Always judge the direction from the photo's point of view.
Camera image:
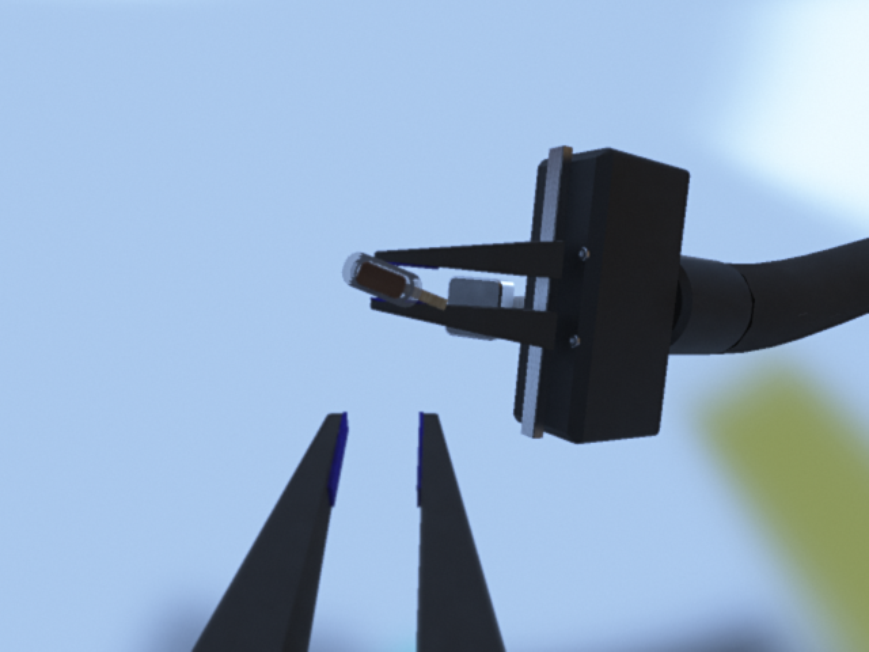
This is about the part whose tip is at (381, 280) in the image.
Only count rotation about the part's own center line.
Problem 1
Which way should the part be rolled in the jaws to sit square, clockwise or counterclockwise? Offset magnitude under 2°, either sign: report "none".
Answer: counterclockwise
